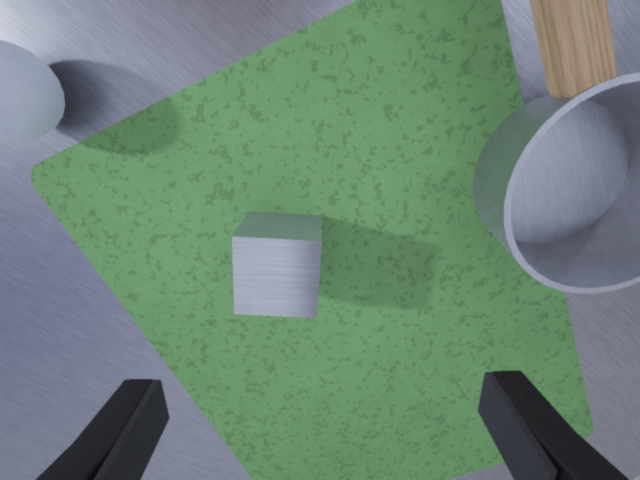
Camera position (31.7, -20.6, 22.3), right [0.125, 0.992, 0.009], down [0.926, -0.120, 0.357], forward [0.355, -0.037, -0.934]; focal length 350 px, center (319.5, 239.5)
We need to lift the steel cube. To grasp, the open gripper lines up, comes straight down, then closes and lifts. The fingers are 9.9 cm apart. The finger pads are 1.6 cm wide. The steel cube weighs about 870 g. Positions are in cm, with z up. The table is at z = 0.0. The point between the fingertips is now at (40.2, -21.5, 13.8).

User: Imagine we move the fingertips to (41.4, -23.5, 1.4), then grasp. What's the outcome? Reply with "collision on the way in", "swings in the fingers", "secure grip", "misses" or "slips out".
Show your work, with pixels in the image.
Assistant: Open fingertips: (216, 269) and (366, 266)
Their height above the table: 1.4 cm
Way in: clear.
The fingers overlap it by 3.4 cm from their tips.
Width at the pads: 4.7 cm
Once gripped, the pads press on it head-on.
Weight: about 870 g
Center of mass: (280, 261), 1.0 cm horizontally from the middle of where it's gripped
The pads can hold that.
Answer: secure grip

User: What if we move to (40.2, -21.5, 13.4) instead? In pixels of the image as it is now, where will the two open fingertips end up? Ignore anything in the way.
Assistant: (170, 389) and (475, 382)

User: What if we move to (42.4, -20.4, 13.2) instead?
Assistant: (220, 431) and (502, 424)
